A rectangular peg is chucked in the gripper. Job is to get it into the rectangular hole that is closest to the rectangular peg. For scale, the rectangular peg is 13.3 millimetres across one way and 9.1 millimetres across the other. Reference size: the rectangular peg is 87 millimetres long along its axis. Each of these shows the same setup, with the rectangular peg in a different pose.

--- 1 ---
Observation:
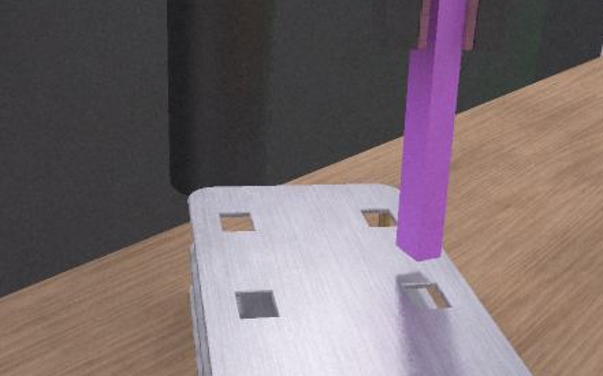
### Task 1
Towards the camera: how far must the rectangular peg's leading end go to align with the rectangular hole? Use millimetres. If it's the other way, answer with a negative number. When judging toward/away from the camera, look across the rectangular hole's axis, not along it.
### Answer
15.0

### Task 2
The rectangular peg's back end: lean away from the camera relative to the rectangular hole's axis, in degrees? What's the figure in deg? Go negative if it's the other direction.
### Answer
1.8

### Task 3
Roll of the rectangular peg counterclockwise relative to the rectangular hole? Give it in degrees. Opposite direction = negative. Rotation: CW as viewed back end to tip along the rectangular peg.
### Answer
13.7
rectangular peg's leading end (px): [417, 252]

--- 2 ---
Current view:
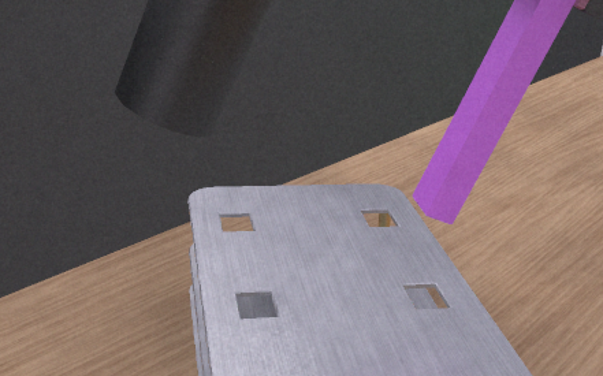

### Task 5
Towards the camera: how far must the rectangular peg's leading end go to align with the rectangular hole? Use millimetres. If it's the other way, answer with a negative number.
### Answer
-4.0

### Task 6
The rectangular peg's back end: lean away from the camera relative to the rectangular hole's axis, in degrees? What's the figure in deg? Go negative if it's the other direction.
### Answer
8.1

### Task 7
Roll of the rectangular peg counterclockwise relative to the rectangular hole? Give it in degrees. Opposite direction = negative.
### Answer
0.4
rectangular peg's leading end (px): [431, 211]
